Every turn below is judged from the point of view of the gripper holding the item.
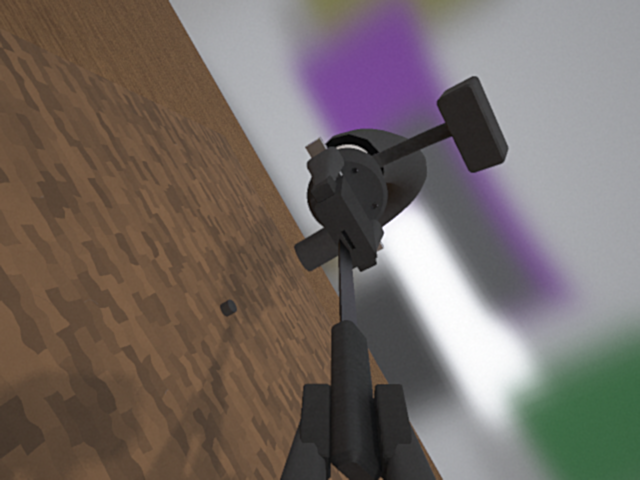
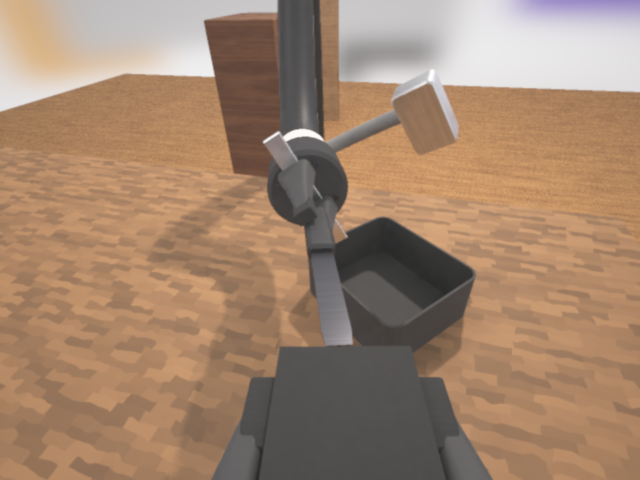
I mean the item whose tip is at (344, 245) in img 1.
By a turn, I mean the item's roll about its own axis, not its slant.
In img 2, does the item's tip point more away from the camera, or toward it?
Toward

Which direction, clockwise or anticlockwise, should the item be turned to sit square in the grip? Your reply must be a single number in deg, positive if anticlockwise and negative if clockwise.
-32

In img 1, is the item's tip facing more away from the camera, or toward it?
Away

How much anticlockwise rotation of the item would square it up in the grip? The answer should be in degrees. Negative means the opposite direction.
-32
